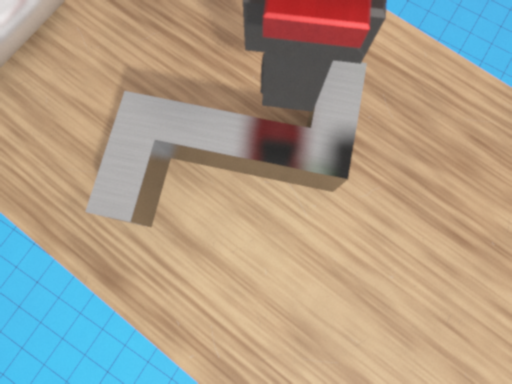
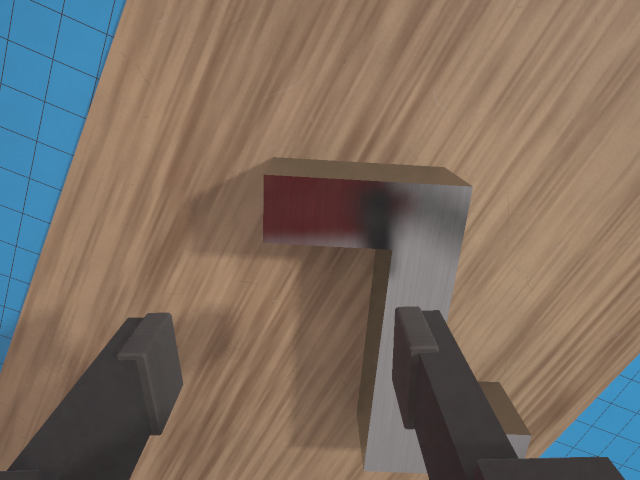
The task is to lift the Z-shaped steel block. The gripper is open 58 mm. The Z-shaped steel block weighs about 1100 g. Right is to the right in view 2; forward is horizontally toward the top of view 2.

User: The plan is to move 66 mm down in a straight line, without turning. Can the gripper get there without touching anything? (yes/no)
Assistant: no
